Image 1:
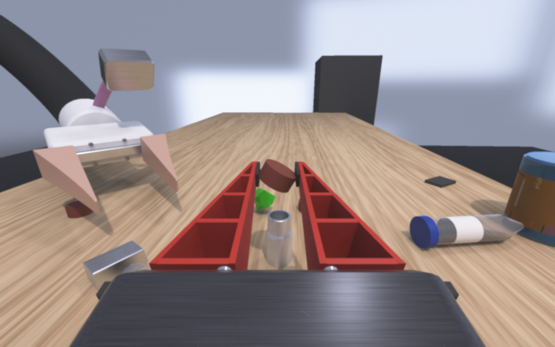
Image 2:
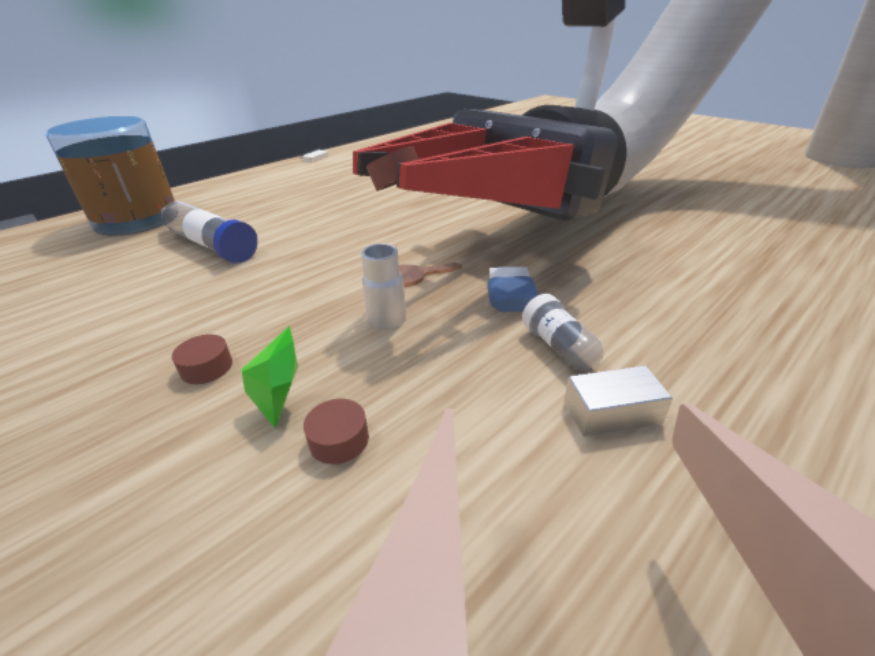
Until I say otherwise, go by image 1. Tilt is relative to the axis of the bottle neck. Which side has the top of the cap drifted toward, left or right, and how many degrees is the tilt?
Right, 29°
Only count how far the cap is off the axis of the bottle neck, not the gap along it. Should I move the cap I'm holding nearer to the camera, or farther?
I should move it farther.
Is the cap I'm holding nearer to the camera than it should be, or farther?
It's nearer than it should be.
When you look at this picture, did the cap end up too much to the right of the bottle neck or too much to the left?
left
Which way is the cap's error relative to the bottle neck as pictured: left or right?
Left
